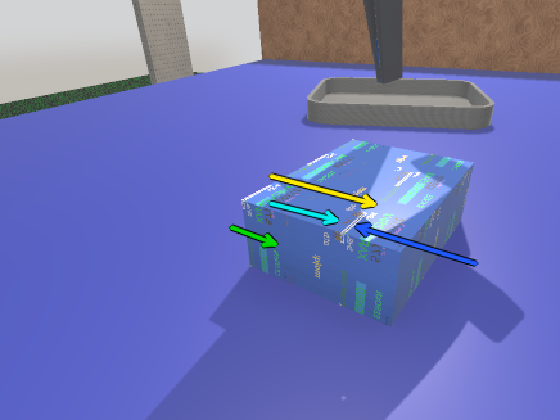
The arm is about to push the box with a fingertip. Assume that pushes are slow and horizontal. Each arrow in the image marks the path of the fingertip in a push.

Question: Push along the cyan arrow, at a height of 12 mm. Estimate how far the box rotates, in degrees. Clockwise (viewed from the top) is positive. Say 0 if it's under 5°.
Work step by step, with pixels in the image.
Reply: The push goes from (271, 203) to (336, 220).
In the image, it goes mostly right.
The center of mass is at (367, 211). Projected to the push's height, it's at (366, 228).
The push's line passes through the center of mass.
Pushing right, through the center of mass, slides it with almost no turn.
Answer: 0
